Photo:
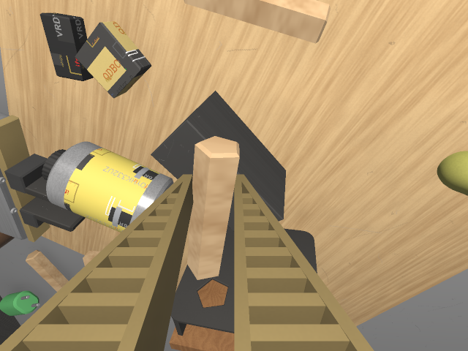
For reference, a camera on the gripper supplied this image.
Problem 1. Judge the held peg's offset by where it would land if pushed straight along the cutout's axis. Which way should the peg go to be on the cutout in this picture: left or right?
right
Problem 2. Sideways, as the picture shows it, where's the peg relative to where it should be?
Too far left
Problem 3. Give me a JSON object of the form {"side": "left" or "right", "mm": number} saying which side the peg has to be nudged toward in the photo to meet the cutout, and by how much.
{"side": "right", "mm": 2.2}
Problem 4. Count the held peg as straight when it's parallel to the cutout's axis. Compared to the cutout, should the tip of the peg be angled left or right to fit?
Right.
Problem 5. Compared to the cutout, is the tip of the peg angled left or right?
Left.
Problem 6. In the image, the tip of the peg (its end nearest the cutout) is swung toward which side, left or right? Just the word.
left
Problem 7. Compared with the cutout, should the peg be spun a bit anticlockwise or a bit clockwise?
clockwise
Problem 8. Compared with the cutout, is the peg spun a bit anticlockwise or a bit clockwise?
anticlockwise
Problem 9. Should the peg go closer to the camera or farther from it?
Farther
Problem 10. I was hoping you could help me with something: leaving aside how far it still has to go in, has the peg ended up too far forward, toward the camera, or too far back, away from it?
forward
